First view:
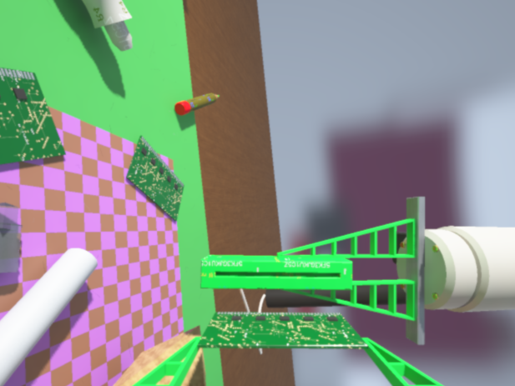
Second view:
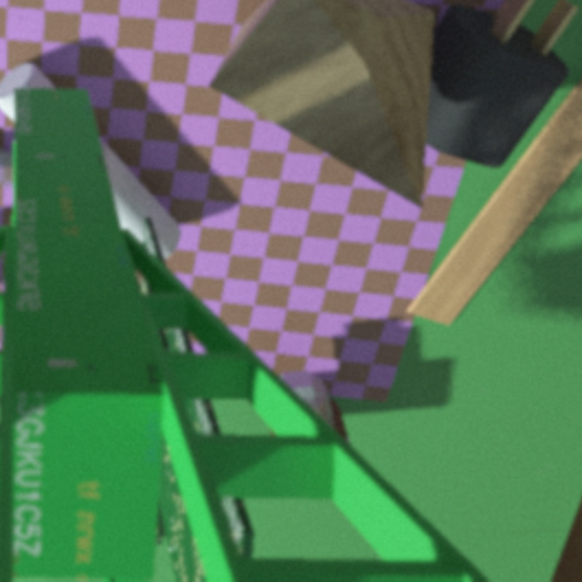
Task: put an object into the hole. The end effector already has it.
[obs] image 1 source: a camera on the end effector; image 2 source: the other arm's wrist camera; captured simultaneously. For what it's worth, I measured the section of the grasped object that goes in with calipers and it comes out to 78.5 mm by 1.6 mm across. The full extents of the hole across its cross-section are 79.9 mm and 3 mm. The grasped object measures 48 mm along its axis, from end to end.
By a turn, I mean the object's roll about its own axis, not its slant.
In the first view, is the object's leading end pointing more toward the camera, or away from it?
away
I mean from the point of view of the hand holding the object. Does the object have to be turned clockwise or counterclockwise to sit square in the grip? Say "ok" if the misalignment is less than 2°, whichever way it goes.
ok
